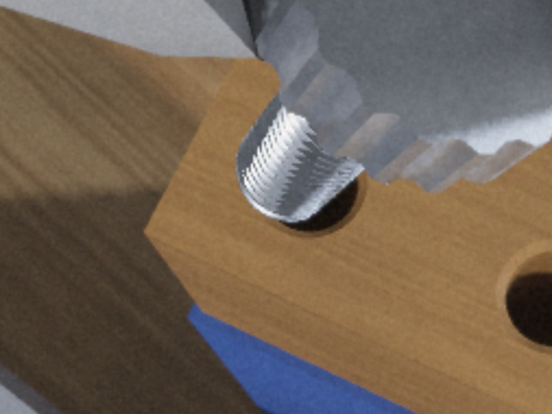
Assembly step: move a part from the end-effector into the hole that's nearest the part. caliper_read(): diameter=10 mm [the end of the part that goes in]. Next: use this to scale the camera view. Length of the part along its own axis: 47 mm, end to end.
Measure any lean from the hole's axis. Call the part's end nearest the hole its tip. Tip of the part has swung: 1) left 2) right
1
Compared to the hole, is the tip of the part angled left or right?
Left.
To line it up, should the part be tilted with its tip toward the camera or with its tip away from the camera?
Tilt it 10° with its tip toward the camera.
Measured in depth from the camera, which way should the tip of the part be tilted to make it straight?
Toward the camera
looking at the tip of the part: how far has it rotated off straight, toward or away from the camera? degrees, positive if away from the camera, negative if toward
+10°
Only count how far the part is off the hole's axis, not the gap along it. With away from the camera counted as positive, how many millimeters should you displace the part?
7.3 mm
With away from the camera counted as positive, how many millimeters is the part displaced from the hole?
-7.3 mm
